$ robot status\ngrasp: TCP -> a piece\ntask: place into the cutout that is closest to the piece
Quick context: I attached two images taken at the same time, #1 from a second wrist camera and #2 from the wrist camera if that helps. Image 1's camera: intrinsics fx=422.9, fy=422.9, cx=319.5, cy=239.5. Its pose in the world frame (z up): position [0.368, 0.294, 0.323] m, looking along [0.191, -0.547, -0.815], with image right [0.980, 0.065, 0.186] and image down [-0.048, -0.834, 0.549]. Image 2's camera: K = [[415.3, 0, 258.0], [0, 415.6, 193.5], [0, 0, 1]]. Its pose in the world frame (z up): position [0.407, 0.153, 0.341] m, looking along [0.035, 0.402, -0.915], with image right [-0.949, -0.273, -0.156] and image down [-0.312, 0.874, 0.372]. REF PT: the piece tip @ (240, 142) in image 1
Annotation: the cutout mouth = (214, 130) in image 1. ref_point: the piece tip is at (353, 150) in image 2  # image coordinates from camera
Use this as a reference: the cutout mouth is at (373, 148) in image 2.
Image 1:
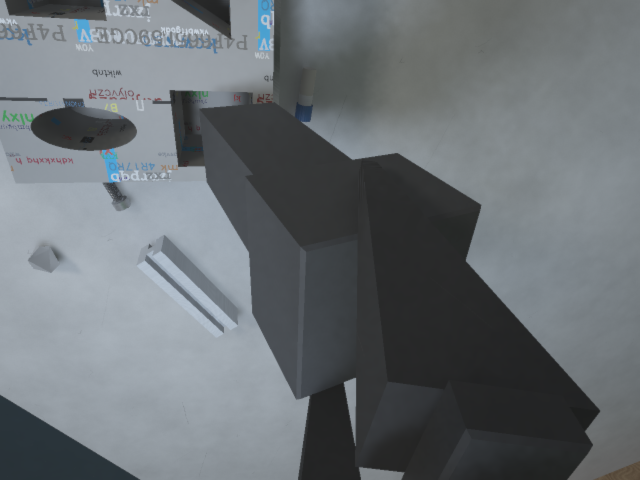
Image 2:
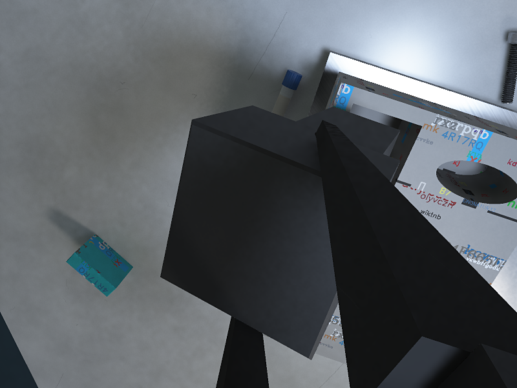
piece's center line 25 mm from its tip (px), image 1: (255, 160)
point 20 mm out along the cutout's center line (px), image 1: (213, 143)
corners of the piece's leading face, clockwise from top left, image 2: (333, 106), (400, 130), (373, 193), (311, 168)
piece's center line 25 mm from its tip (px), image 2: (343, 159)
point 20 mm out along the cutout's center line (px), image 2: (376, 157)
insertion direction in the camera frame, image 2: [0.16, -0.37, 0.91]
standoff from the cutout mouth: 20 mm
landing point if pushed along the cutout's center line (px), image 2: (351, 141)
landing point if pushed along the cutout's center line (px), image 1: (239, 130)
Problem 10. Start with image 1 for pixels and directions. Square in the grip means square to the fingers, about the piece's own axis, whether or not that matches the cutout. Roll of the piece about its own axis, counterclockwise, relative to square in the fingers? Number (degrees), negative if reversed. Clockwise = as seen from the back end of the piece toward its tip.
9
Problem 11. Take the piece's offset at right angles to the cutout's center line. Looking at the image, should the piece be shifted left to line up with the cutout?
Yes
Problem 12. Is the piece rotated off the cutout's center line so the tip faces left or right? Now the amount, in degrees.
left, 16°
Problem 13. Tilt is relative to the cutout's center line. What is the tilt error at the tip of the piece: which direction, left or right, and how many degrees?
Left, 16°
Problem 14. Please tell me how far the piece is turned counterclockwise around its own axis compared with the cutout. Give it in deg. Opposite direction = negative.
1
